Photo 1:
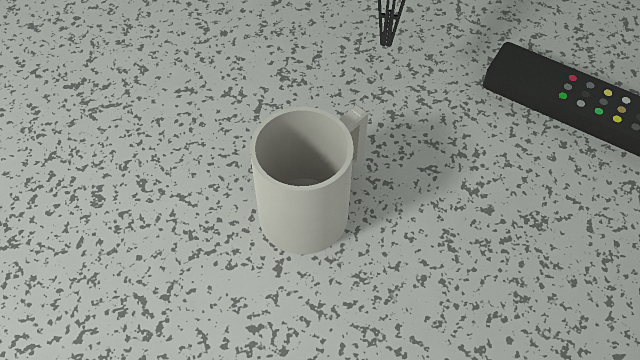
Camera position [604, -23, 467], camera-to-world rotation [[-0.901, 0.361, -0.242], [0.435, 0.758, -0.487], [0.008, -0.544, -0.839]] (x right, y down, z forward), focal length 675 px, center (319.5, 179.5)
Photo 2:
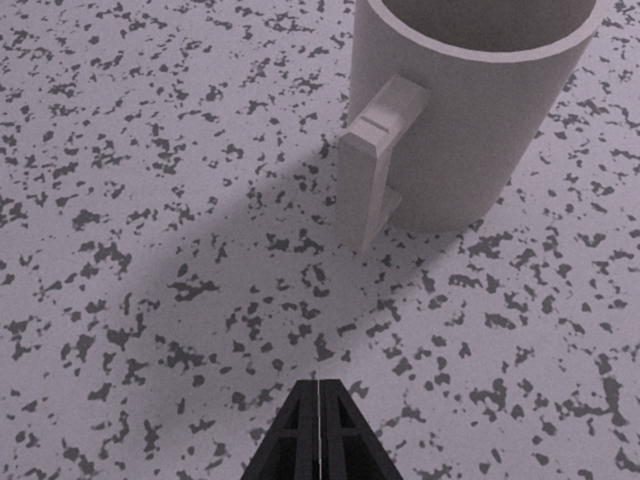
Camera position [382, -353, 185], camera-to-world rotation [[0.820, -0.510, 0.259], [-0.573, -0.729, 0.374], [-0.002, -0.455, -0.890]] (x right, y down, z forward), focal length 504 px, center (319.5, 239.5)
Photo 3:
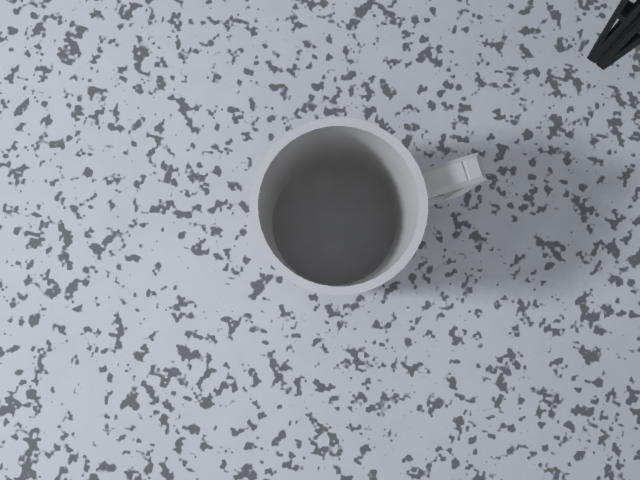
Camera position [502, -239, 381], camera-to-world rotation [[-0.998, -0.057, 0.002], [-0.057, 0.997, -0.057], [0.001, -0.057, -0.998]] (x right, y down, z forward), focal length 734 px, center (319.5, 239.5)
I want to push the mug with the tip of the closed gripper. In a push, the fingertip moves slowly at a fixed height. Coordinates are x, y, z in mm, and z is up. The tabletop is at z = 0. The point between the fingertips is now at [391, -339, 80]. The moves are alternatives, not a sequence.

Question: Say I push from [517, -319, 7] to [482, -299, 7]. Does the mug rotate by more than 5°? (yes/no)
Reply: yes

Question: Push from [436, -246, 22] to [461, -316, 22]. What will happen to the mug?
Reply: It slides, and turns counterclockwise by about 45° (seen from above).

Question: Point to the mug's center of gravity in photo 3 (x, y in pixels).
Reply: [348, 213]

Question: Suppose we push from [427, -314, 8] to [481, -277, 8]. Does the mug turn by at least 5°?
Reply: No.

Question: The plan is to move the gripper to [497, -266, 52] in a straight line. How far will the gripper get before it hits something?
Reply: About 77 mm

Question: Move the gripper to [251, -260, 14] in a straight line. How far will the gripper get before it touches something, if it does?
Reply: About 156 mm
